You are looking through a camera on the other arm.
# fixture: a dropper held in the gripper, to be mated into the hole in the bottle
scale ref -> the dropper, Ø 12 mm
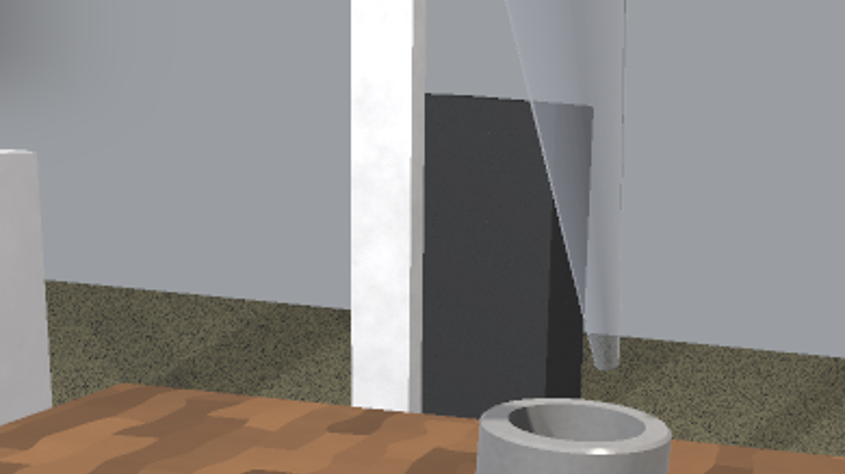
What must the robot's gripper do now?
Swing the dropper's rear end 9.6° to the right and 24.0° further from the camera, pivoting on its tip. Move the dropper 2 mm to the left. Then slide it straight in.
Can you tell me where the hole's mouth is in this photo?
[577, 421]
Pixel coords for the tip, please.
[607, 363]
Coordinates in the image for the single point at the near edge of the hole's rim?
[575, 441]
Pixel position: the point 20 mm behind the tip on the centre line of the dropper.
[587, 184]
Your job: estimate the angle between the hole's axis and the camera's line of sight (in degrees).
74.5
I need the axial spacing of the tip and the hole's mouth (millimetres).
6
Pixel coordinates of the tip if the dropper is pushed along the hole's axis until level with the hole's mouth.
[601, 422]
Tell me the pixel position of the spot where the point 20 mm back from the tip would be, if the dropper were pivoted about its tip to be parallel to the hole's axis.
[626, 162]
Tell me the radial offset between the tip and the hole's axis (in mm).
2
